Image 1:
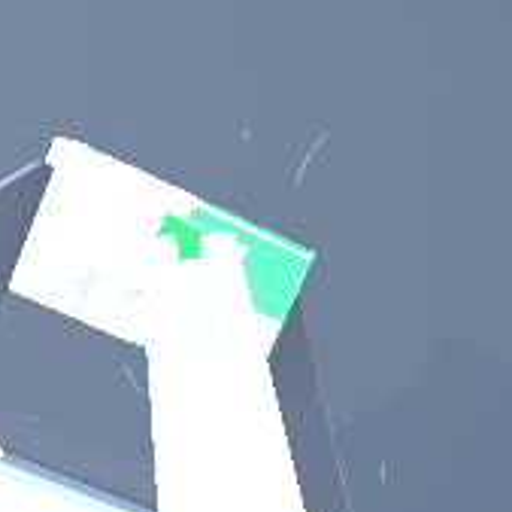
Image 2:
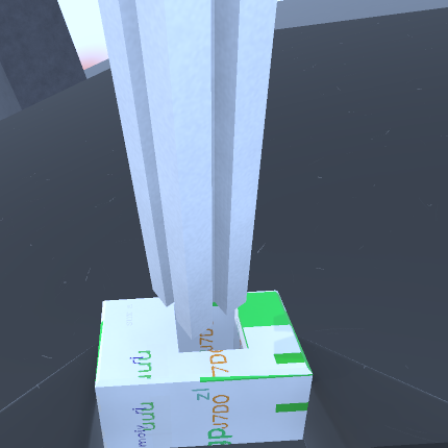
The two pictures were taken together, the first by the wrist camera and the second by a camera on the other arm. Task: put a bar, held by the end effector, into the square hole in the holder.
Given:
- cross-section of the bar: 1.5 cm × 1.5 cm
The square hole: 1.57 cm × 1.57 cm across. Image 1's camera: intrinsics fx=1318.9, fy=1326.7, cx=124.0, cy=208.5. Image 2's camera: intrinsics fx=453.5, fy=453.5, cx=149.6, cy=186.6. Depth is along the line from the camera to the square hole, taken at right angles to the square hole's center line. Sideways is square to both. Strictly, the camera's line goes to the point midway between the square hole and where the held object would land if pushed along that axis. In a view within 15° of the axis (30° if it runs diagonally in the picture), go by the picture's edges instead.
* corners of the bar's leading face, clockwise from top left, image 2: (152, 289), (204, 256), (245, 301), (191, 340)
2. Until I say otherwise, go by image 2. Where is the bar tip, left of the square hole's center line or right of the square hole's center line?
left
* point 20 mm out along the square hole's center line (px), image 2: (209, 256)
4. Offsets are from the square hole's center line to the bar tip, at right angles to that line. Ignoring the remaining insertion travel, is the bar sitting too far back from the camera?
No.
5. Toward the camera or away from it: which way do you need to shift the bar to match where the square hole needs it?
Away
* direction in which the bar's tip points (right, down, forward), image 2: [0.10, 0.68, 0.73]
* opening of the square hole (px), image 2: (208, 325)
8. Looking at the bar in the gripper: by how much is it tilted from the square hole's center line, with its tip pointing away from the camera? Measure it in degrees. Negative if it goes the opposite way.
19.9
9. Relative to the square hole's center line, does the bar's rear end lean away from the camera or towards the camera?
towards
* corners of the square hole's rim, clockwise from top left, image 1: (167, 209), (247, 247), (209, 331), (128, 295)
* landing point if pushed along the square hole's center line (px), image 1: (173, 270)
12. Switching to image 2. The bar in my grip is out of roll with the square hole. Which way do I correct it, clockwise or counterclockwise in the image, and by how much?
Clockwise, by 30.2°.
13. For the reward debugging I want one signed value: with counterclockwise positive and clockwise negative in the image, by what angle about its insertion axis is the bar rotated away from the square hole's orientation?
30.2°
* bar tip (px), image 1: (189, 278)
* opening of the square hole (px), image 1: (188, 271)
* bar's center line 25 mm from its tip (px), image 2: (195, 228)
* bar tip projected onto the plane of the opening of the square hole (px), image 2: (198, 328)
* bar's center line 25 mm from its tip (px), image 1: (200, 350)
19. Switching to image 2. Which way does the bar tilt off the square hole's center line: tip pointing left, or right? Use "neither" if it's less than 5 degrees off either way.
neither
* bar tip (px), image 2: (198, 295)
